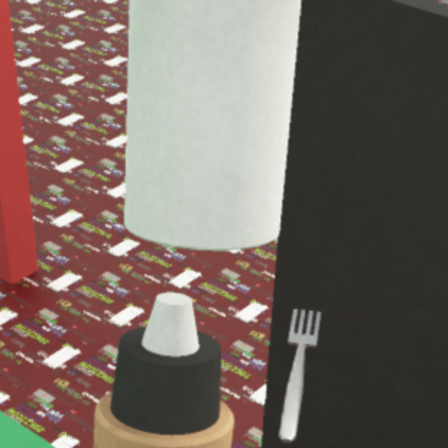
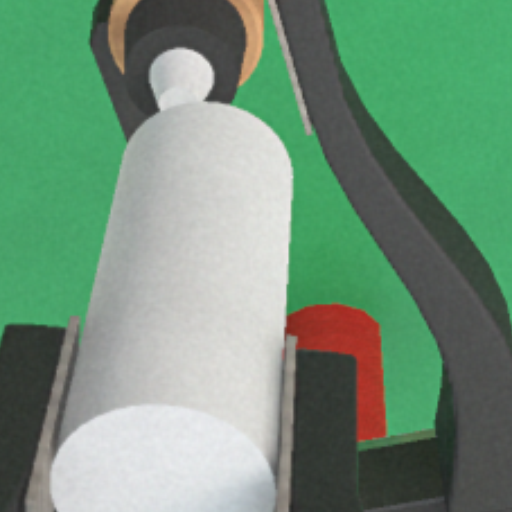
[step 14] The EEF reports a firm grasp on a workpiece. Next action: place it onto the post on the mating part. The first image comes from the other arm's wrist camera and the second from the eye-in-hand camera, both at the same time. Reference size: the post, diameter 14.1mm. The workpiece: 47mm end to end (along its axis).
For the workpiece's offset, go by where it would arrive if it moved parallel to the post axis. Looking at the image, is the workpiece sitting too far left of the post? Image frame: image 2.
No
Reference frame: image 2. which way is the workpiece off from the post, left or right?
right
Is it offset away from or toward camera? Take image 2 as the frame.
Away
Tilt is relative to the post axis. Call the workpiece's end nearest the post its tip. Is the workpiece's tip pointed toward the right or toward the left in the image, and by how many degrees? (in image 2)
Toward the right, 2.1°
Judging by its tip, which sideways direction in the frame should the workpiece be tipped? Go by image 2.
Left
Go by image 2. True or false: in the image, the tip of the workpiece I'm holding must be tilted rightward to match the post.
False
